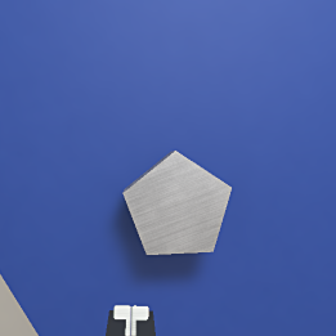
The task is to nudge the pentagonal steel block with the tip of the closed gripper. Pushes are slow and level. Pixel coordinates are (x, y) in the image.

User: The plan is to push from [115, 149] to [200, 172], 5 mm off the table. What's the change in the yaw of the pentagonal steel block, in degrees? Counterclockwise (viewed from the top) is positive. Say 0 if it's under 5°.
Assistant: -36
